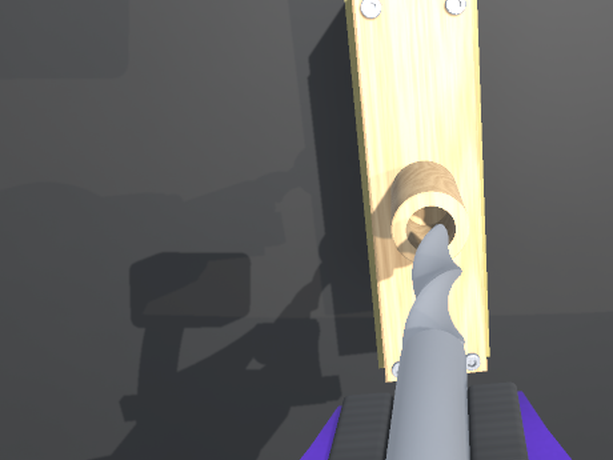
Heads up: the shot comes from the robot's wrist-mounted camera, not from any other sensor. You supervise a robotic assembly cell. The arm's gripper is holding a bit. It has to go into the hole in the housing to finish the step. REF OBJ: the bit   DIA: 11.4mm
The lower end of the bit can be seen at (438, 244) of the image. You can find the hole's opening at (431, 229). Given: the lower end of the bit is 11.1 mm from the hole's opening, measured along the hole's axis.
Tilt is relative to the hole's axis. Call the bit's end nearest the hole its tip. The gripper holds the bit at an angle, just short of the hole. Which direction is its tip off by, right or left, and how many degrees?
Right, 6 degrees

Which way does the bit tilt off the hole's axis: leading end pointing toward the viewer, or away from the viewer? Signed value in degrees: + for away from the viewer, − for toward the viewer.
0
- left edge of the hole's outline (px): (406, 234)
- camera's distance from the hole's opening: 16.4 cm
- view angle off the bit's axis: 24°
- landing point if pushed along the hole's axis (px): (435, 229)
